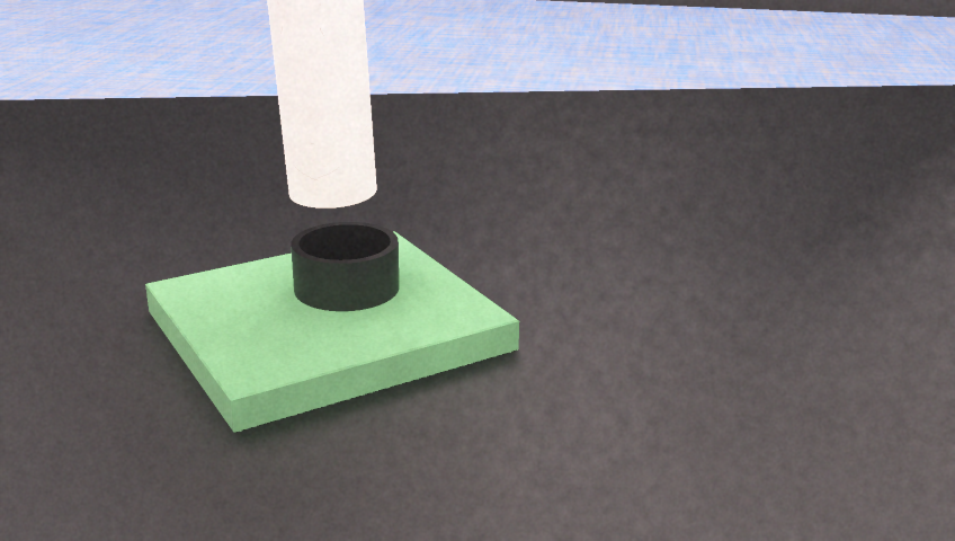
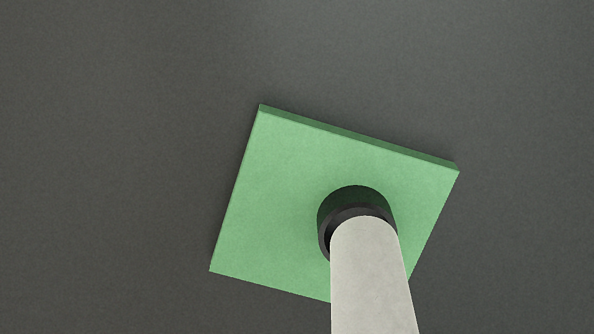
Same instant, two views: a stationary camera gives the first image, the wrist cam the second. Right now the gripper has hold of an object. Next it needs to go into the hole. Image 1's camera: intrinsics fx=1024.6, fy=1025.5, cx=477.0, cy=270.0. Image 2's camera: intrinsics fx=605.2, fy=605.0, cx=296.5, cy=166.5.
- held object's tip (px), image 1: (333, 190)
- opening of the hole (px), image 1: (344, 241)
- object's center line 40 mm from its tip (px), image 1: (319, 36)
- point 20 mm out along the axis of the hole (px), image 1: (341, 168)
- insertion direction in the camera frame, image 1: [-0.01, 0.91, 0.41]
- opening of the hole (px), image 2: (357, 237)
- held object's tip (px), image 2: (364, 246)
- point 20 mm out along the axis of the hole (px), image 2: (364, 269)
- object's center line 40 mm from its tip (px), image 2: (373, 324)
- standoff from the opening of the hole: 0.0128 m
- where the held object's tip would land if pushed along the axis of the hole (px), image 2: (360, 226)
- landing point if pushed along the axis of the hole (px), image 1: (335, 236)

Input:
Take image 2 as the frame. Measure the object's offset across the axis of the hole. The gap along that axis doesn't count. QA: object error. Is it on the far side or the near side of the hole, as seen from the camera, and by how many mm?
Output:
Near side, 4.1 mm

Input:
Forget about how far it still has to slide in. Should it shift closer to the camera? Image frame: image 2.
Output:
No

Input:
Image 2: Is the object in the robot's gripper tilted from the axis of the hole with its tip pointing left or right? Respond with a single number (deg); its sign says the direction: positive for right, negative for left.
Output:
3

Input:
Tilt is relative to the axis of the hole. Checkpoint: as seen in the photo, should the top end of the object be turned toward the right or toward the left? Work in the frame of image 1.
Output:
right

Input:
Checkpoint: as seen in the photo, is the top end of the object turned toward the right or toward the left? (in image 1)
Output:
left

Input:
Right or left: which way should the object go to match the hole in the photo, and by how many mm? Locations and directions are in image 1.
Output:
Right, 2.4 mm

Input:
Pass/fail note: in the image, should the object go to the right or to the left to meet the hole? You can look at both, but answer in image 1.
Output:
To the right
